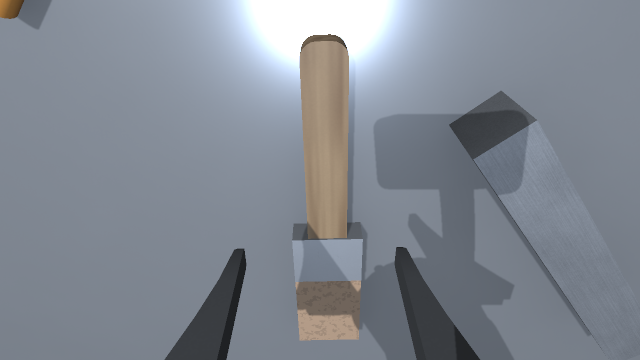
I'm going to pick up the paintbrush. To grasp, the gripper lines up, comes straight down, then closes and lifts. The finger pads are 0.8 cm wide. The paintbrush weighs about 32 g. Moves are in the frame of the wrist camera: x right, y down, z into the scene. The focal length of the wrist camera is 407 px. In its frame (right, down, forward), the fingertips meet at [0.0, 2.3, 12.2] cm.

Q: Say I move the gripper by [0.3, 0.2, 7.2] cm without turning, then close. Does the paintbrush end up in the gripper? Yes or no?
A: Yes

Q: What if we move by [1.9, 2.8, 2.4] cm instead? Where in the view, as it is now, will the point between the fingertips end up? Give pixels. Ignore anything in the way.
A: [373, 322]

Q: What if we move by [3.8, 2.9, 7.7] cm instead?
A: [398, 286]

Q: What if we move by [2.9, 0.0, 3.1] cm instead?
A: [397, 240]

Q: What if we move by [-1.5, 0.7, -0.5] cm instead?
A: [267, 282]

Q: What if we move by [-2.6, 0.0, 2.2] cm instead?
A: [248, 244]

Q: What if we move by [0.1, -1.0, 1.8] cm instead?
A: [324, 217]

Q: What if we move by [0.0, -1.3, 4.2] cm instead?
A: [320, 205]

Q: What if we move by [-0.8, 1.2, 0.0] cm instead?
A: [293, 295]
